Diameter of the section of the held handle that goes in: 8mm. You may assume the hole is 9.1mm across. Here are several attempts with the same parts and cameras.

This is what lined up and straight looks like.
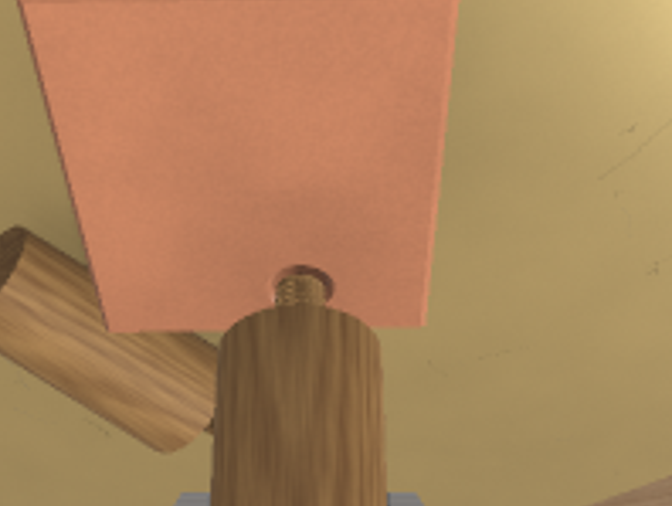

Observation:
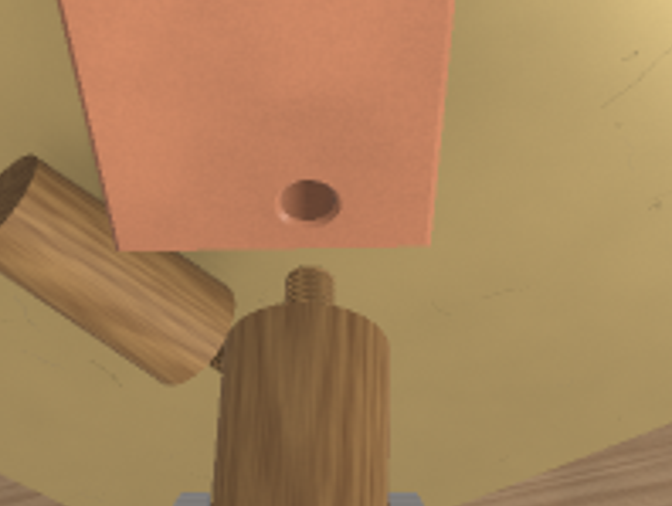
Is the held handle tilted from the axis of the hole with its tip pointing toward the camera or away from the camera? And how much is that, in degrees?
toward, 4°

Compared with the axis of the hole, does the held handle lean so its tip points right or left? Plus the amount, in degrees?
right, 2°

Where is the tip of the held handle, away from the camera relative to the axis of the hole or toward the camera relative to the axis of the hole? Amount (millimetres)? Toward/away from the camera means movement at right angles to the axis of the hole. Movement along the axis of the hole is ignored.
away, 6 mm

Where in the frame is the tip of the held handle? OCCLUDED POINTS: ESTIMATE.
[310, 280]

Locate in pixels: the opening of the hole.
[307, 204]

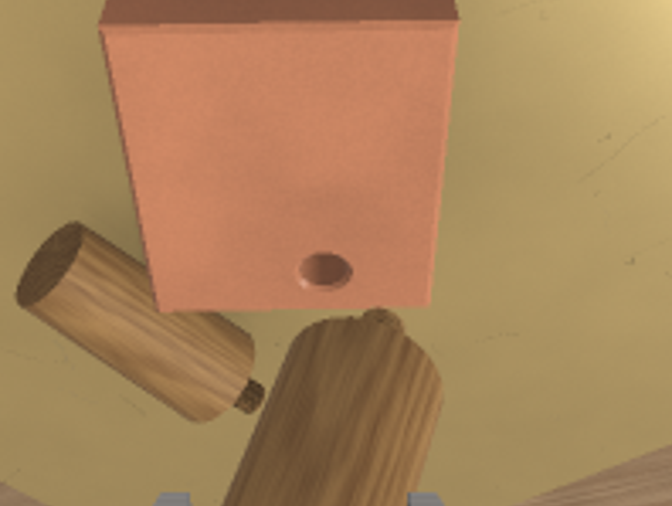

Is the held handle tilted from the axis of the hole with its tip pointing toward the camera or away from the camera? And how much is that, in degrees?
away, 12°

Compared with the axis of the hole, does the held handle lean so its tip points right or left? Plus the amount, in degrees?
right, 17°

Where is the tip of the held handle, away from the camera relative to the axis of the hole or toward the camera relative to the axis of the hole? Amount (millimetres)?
toward, 9 mm

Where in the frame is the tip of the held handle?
[383, 326]

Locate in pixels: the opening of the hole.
[323, 273]

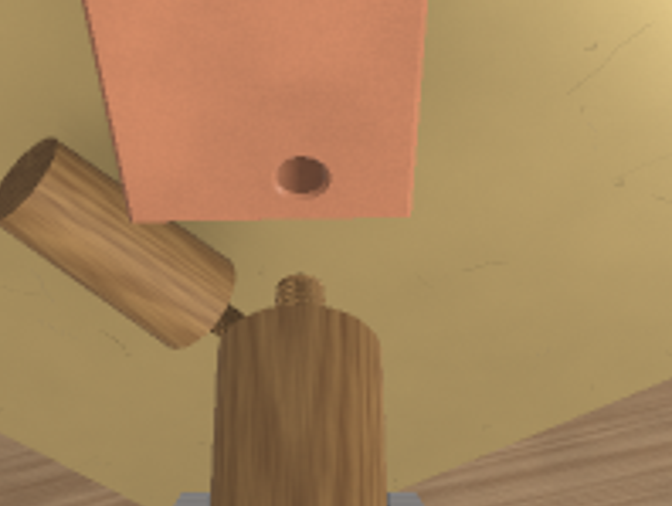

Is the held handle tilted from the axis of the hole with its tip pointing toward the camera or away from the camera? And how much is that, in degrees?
0°

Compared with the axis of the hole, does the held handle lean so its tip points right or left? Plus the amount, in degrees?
0°

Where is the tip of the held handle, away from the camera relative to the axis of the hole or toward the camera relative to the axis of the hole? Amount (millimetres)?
0 mm

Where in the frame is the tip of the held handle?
[300, 289]

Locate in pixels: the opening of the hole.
[300, 178]

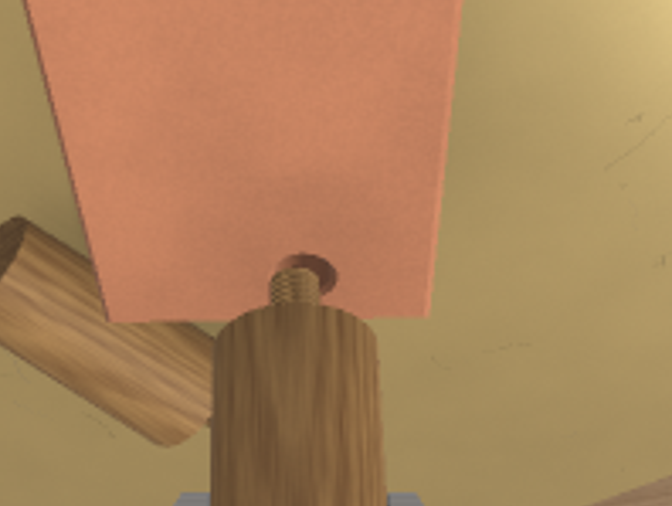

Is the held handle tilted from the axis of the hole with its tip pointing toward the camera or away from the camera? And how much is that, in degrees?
toward, 3°

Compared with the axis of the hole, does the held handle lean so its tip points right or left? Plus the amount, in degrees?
left, 1°

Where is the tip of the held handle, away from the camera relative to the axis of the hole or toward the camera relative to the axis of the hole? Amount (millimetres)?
away, 1 mm

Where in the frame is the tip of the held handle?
[294, 281]

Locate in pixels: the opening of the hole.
[302, 277]

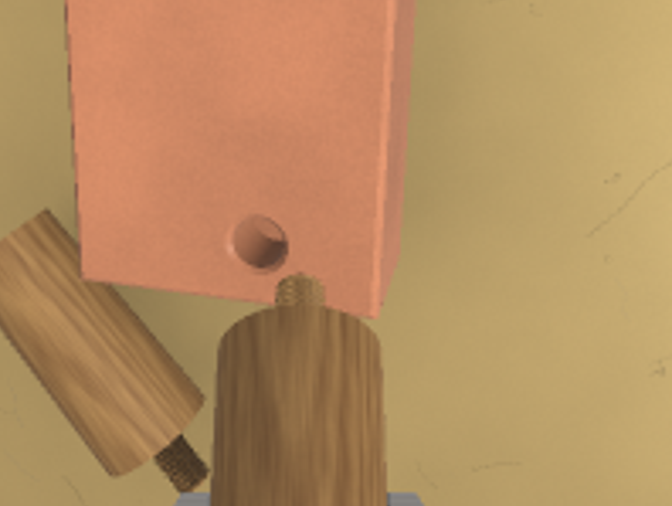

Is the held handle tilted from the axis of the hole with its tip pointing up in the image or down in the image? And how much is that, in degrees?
up, 23°

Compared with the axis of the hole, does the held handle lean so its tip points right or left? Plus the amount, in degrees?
left, 12°

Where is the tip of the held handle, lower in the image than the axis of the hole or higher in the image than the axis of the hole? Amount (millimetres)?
lower, 4 mm

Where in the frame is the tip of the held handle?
[300, 289]

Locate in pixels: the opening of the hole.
[256, 244]

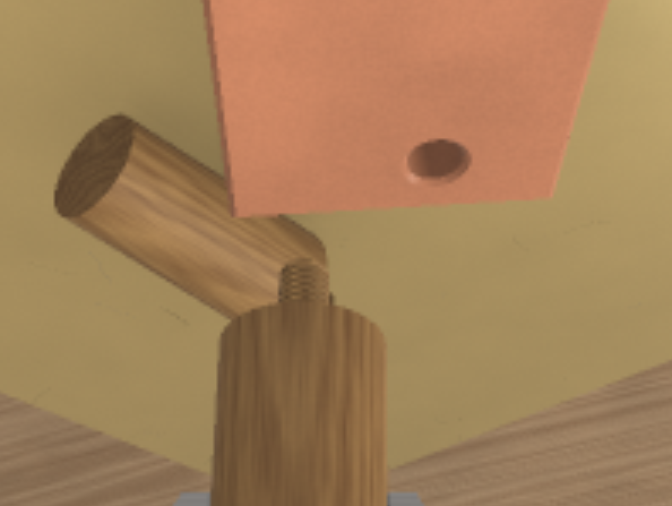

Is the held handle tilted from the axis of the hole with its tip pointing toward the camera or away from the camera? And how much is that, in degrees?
away, 1°

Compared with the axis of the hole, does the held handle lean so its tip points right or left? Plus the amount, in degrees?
right, 4°

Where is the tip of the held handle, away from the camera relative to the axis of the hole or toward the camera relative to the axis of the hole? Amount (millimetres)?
away, 8 mm

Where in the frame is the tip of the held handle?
[304, 273]

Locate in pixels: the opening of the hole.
[436, 163]

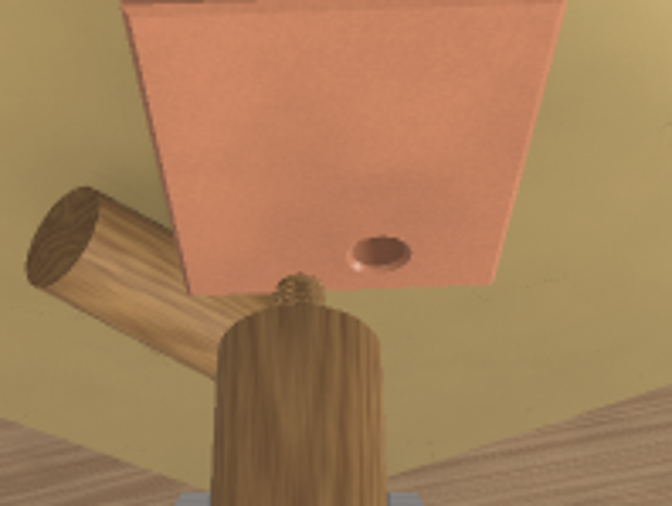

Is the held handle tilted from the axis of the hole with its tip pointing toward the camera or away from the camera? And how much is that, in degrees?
away, 9°

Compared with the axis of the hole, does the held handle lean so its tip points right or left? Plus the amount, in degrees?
right, 1°

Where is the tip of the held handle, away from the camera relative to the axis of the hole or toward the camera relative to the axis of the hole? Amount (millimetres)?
toward, 2 mm

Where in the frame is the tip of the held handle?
[300, 289]

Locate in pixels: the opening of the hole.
[378, 255]
